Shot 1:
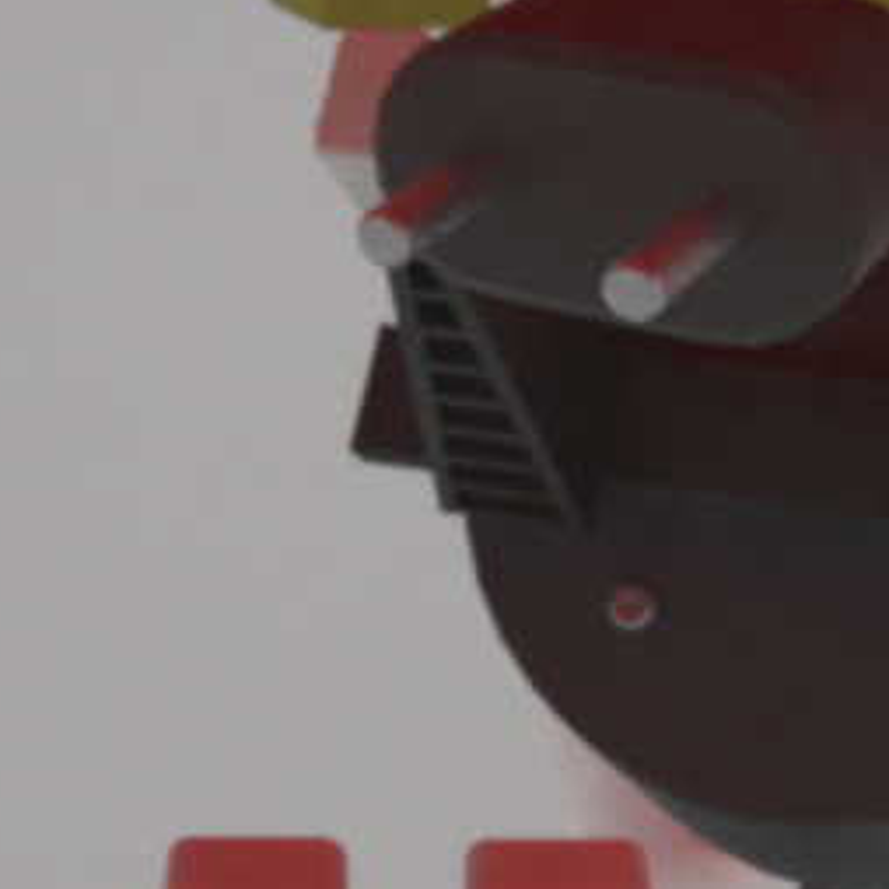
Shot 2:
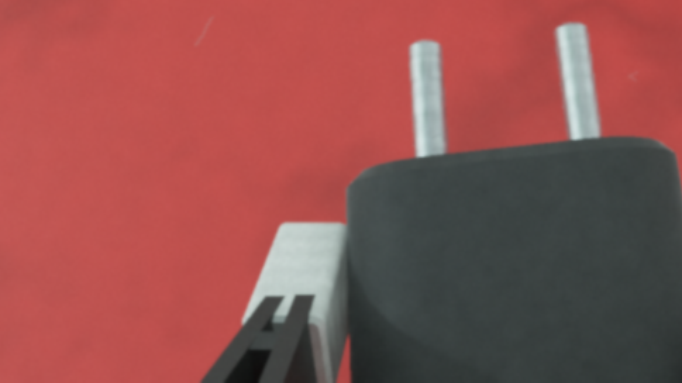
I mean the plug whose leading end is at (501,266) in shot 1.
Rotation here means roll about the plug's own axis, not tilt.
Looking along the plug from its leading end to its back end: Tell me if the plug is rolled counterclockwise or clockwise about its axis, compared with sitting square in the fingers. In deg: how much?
4° clockwise

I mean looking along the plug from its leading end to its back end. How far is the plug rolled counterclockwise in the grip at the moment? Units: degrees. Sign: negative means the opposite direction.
-4
